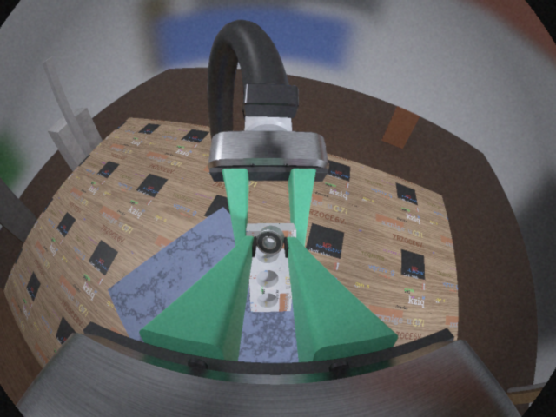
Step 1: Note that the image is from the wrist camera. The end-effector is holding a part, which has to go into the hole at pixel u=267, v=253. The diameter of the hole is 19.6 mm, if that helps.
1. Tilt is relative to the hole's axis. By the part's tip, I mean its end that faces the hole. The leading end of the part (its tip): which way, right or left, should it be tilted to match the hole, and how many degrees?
Left, 13°
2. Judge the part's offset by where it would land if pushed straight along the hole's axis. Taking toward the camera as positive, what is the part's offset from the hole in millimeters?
18.9 mm
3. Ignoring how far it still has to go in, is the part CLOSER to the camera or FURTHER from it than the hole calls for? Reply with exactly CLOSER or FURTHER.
CLOSER
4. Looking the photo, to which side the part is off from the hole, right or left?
Right
